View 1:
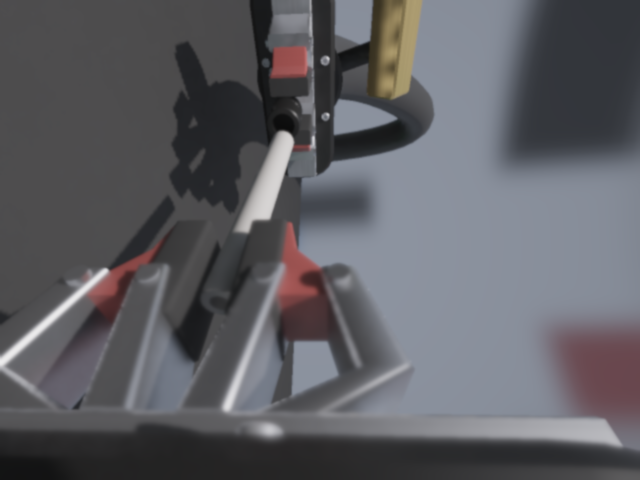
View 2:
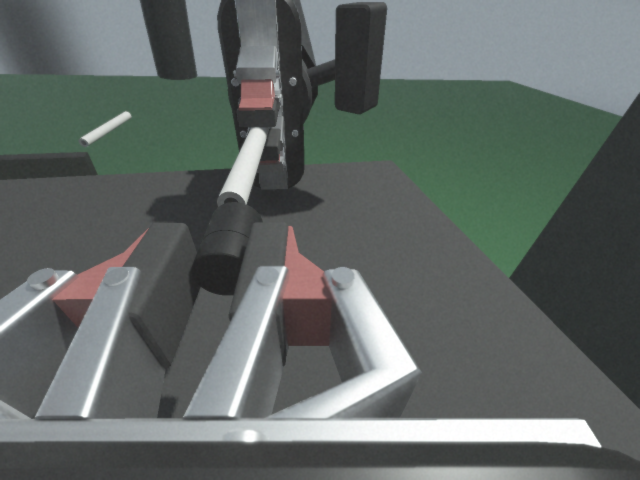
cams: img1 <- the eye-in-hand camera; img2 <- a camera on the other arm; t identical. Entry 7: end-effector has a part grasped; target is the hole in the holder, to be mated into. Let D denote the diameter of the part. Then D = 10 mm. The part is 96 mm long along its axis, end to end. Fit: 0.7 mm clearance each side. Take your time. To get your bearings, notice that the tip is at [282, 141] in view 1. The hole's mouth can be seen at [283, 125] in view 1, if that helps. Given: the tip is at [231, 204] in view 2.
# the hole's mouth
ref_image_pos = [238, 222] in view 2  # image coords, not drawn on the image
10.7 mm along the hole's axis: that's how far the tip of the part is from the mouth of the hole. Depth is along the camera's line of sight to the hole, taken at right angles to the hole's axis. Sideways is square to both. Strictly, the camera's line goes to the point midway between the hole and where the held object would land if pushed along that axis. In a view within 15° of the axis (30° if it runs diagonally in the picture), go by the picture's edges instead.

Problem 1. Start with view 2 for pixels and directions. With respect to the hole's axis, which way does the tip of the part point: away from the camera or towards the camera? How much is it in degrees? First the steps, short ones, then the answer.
Tip at [231, 204]
50 mm back along its center line: [251, 153]
If it were straight, that would be at [250, 147]
The difference has a component of 4.8 px away from the camera
At about 1.92 px/mm, that's 4.8 / 1.92 = 2.5 mm
Its back end leans asin(2.5 / 50) = 3° that way, so its tip points towards the camera
=> Towards, 3°
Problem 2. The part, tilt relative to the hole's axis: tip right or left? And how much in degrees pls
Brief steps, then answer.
Tip at [231, 204]
50 mm back along its center line: [251, 153]
If it were straight, that would be at [250, 147]
The difference has a component of 2.4 px right
At about 2.15 px/mm, that's 2.4 / 2.15 = 1.1 mm
Its back end leans asin(1.1 / 50) = 1° that way, so its tip points left
=> Left, 1°
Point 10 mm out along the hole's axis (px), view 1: [281, 132]
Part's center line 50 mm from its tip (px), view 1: [261, 198]
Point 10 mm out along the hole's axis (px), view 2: [242, 206]
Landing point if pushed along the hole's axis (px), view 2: [225, 222]
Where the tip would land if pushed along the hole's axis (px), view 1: [285, 133]
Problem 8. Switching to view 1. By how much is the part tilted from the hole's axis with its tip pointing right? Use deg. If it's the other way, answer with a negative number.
3
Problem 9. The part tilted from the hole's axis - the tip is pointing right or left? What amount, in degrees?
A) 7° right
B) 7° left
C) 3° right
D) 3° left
C
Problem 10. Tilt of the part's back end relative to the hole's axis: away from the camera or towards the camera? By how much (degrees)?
Away, 1°
